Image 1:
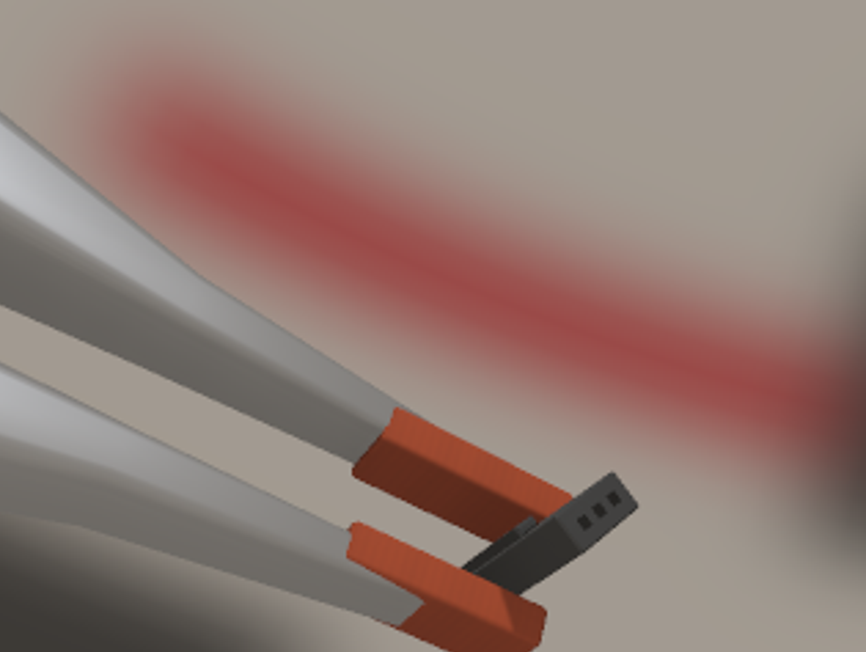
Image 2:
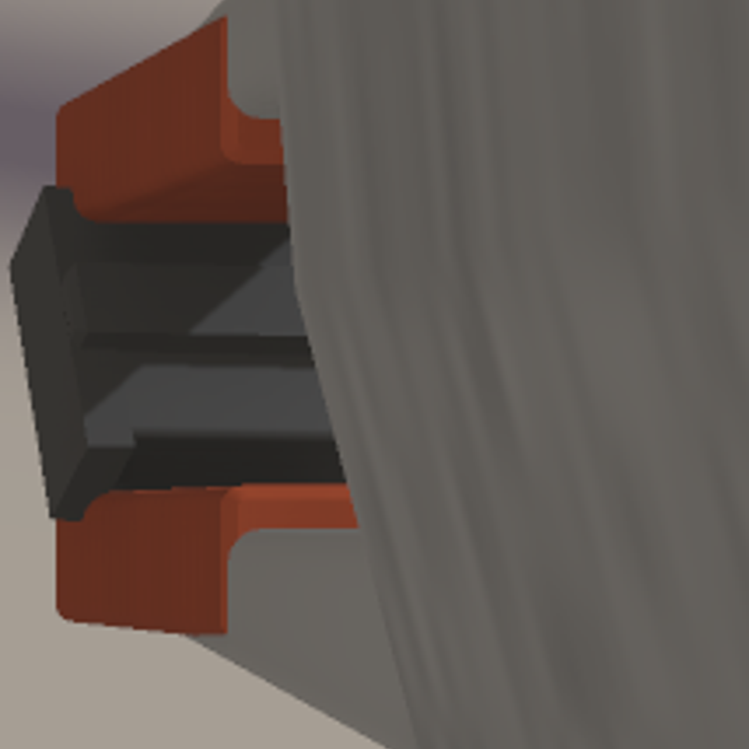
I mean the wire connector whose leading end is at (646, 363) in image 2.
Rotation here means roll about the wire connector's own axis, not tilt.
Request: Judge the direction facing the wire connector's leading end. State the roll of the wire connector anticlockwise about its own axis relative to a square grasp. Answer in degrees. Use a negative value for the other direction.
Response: -30.9
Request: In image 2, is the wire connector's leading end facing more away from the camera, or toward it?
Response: away
